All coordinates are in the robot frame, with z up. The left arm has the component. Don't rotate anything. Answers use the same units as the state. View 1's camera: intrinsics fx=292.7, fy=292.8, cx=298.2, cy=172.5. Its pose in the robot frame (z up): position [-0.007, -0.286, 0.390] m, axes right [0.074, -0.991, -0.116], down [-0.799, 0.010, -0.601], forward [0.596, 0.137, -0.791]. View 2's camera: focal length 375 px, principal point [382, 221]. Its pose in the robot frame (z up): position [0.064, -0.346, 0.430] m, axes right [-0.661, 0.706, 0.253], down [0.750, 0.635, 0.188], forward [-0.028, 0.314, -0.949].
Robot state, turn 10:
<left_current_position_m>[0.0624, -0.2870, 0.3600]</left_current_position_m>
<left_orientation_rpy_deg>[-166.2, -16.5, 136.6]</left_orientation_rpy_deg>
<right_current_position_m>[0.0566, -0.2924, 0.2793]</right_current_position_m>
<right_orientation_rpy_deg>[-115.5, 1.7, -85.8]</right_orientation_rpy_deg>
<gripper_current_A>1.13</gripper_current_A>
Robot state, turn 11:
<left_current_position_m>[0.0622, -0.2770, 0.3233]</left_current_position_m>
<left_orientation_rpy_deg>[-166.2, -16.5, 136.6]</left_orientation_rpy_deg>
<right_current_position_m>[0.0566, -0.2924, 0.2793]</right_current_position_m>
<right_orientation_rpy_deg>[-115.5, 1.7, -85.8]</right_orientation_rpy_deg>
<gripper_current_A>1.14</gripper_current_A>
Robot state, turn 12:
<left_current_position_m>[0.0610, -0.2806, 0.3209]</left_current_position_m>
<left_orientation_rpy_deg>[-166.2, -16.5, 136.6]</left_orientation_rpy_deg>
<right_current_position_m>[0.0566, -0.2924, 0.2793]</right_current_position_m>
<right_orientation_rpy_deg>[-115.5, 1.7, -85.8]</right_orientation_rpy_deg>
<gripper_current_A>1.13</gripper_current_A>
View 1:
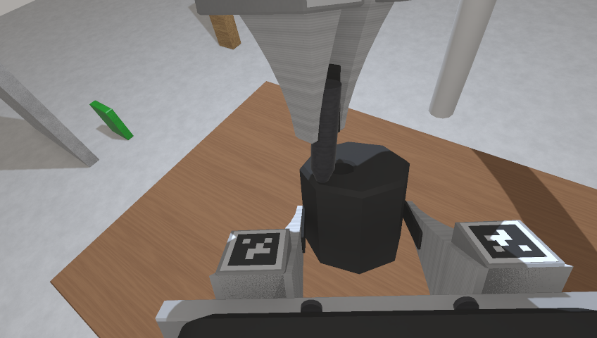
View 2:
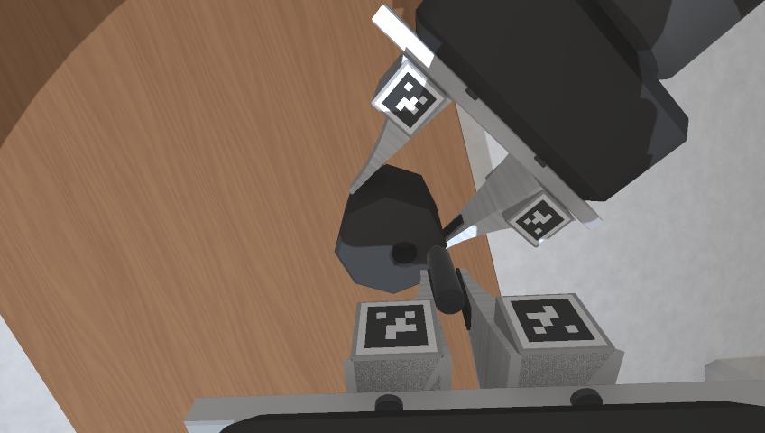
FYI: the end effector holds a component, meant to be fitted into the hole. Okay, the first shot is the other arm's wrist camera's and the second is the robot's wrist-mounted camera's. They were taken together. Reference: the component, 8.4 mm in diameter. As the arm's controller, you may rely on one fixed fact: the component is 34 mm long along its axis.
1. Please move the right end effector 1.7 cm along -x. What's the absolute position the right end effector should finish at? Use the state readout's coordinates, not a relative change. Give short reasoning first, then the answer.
Now at [0.0566, -0.2924, 0.2793]
Move by [-0.0170, 0.0000, 0.0000]
x: 0.0566 - 0.0170 = 0.0396
y: -0.2924 + 0.0000 = -0.2924
z: 0.2793 + 0.0000 = 0.2793
Answer: [0.0396, -0.2924, 0.2793]
